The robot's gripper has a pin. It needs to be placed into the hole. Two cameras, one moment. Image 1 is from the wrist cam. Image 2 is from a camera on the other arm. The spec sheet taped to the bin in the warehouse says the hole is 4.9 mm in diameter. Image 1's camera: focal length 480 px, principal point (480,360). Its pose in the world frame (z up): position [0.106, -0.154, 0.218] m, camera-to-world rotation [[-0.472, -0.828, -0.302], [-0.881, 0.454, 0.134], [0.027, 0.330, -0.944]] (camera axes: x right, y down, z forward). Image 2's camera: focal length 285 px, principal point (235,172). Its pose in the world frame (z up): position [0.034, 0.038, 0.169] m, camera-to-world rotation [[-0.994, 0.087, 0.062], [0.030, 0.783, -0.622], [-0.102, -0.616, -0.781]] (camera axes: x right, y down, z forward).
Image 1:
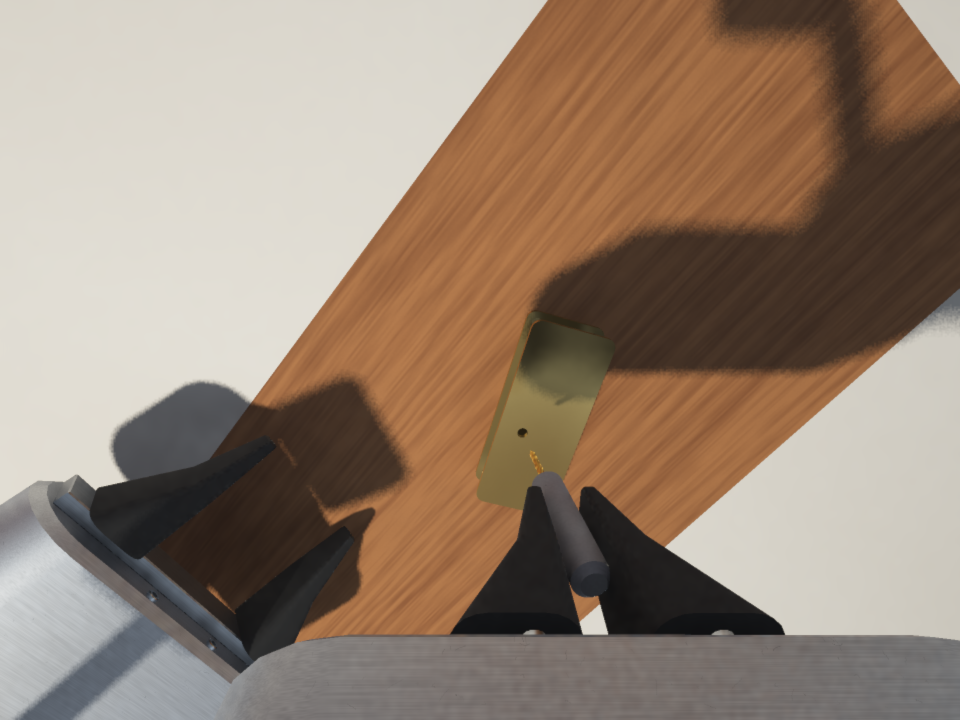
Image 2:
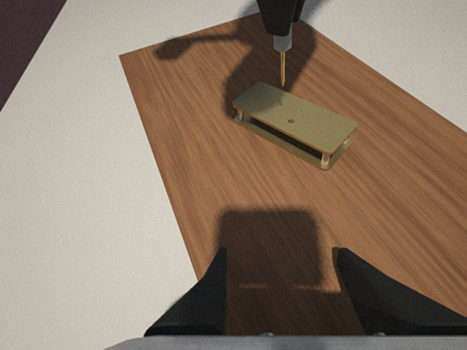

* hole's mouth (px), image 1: (522,432)
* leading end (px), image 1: (530,450)
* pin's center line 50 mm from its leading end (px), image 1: (565,524)
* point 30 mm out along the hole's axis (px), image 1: (530,468)
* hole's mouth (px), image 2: (291,121)
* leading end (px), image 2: (282,86)
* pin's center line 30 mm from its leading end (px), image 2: (282,42)
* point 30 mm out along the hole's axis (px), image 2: (293,87)
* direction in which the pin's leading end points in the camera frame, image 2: [0.12, 0.69, 0.71]
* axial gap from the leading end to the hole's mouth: 29 mm
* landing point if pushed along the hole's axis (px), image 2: (281,119)
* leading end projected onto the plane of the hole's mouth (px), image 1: (522,418)

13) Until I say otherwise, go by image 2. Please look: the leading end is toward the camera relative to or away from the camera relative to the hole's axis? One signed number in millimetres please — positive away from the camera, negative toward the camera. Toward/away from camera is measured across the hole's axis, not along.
2

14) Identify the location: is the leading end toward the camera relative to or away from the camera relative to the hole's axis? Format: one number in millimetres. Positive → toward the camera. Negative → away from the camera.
-2

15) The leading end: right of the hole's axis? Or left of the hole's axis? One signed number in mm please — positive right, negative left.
-7

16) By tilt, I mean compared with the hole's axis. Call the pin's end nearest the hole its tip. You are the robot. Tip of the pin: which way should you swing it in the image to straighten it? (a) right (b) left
b

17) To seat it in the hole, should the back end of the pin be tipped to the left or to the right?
right

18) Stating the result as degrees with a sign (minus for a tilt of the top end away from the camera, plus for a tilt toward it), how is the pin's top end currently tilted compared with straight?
-6°

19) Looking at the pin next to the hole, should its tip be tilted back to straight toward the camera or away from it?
Its tip should be tilted back away from the camera.

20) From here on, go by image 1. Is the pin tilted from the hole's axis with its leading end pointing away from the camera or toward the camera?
away

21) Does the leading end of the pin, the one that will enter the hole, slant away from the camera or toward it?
away

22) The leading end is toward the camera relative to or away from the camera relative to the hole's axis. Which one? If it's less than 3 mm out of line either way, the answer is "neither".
toward

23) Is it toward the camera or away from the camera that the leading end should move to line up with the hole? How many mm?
away, 7 mm
